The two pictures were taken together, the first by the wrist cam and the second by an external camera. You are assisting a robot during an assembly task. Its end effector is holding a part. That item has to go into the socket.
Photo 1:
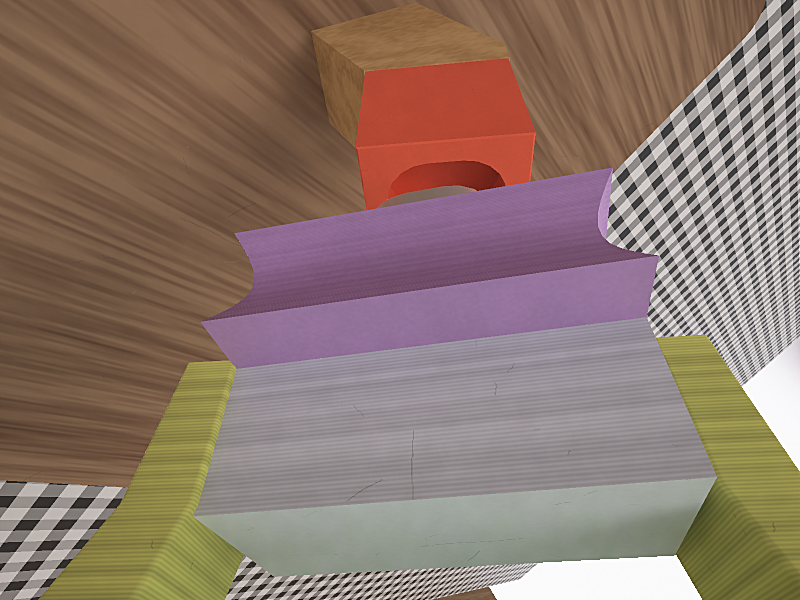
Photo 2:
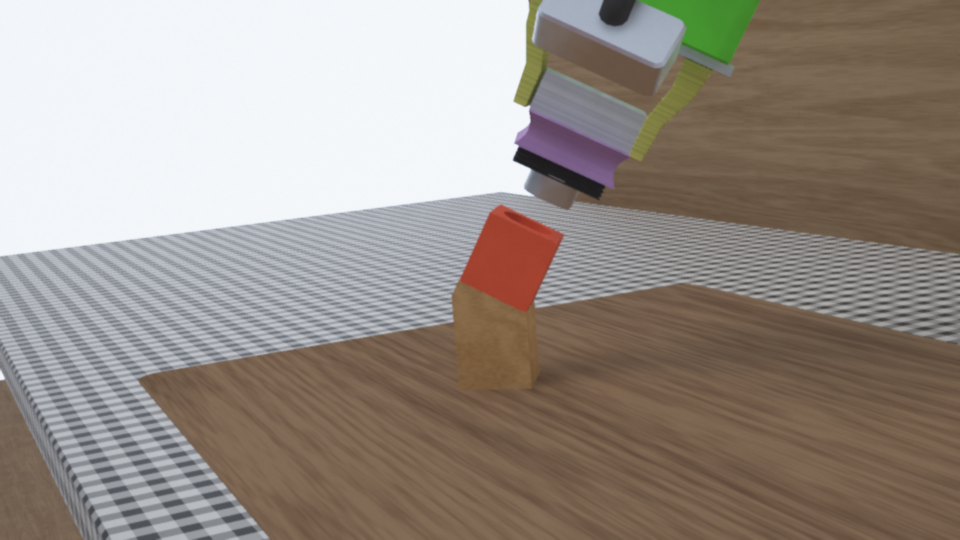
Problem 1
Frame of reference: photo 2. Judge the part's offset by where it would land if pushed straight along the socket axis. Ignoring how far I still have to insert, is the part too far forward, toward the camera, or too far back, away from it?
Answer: It's too far forward.

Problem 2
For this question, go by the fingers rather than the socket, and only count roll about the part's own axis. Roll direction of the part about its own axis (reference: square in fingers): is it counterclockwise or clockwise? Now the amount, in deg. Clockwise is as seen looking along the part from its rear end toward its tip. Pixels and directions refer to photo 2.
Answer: 7° counterclockwise

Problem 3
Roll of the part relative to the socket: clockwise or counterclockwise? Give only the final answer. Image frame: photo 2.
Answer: Counterclockwise

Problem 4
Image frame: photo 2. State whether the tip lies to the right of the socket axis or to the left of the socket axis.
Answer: Right

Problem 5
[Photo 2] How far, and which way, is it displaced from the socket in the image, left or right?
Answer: 3 mm right

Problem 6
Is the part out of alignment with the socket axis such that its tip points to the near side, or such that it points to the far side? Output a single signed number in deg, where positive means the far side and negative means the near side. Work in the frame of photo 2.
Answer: 0

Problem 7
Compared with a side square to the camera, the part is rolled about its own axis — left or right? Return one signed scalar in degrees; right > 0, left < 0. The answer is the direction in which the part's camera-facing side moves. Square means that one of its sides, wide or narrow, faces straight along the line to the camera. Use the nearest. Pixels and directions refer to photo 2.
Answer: 3

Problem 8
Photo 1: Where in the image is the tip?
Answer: (432, 227)

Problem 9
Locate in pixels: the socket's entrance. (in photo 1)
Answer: (446, 200)

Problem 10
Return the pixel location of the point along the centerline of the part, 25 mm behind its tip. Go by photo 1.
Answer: (437, 314)

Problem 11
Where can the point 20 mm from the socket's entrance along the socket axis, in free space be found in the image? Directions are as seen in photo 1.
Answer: (451, 253)

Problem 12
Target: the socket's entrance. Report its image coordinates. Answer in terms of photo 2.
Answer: (528, 223)

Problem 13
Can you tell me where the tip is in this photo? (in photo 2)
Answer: (546, 198)

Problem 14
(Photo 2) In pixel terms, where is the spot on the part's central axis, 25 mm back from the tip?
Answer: (565, 156)

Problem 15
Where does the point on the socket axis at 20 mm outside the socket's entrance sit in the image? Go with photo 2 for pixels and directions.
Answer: (543, 190)

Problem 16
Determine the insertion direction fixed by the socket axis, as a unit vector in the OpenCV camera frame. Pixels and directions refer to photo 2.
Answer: [-0.40, 0.89, 0.24]

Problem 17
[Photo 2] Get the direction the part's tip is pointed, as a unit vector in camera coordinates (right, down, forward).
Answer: [-0.41, 0.88, 0.24]

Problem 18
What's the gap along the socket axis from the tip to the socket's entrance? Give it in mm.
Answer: 18 mm

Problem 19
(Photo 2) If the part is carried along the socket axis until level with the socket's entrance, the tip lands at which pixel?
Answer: (533, 227)

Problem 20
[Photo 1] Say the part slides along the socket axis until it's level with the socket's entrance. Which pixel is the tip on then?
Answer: (429, 181)
